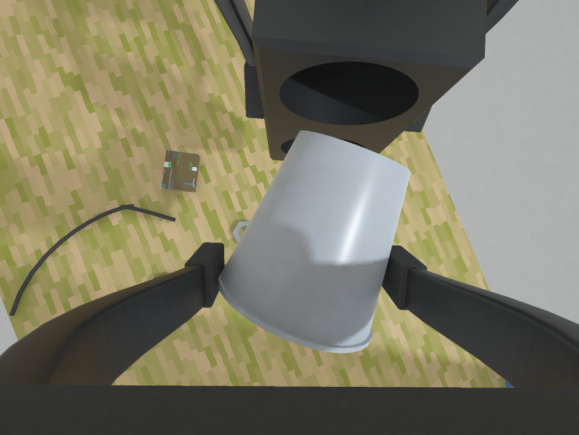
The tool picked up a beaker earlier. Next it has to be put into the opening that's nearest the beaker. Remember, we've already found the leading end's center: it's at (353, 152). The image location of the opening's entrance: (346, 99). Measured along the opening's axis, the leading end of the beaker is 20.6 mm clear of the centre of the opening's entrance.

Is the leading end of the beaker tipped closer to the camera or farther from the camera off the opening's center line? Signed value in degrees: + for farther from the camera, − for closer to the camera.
-10
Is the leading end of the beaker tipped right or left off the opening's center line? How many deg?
18° right
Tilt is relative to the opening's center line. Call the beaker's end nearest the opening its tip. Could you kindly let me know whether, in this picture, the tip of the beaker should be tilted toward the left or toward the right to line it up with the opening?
The tip should be tilted toward the left.
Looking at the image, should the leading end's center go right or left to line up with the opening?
Left
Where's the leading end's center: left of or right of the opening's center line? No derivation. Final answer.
Right
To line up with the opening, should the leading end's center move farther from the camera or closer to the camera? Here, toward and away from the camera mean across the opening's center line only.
Closer
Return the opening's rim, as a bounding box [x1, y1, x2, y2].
[279, 61, 418, 125]
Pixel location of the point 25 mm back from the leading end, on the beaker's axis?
(331, 208)
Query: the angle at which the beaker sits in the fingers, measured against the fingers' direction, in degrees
88
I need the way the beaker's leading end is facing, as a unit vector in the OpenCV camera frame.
[0.35, -0.92, -0.15]
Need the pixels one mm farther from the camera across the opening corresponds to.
1.1
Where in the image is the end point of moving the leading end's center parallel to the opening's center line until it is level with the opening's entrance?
(356, 104)
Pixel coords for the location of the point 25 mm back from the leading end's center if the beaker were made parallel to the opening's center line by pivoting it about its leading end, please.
(349, 212)
